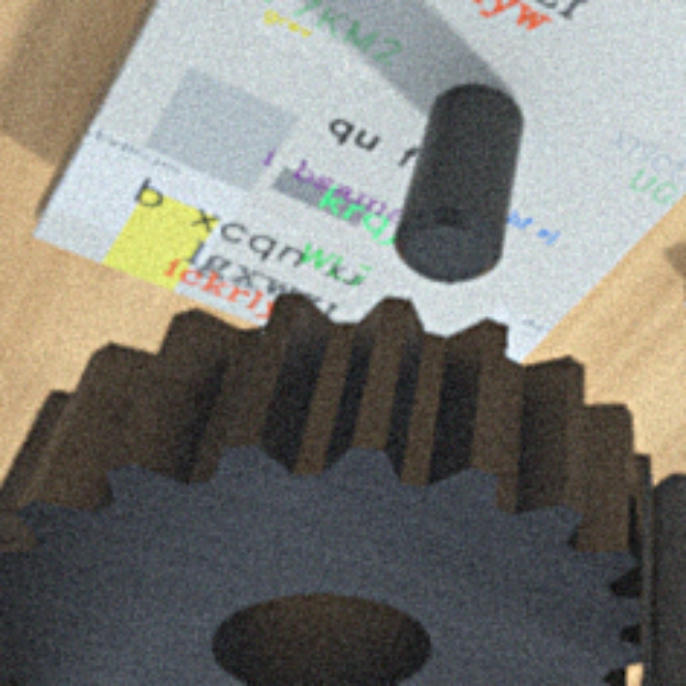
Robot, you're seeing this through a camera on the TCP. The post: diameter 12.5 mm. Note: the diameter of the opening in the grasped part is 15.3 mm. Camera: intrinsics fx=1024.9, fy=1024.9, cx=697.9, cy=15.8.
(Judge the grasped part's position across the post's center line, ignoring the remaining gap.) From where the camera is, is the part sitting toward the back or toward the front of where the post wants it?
front

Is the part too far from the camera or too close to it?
Too close to the camera, by 8.3 mm.

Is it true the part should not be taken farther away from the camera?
No

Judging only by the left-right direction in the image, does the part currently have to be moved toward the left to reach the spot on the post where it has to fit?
No

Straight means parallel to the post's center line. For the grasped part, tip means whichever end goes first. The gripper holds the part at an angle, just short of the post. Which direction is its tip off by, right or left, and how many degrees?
Left, 3 degrees

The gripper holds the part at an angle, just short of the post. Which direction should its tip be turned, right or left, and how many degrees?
Right, 3 degrees
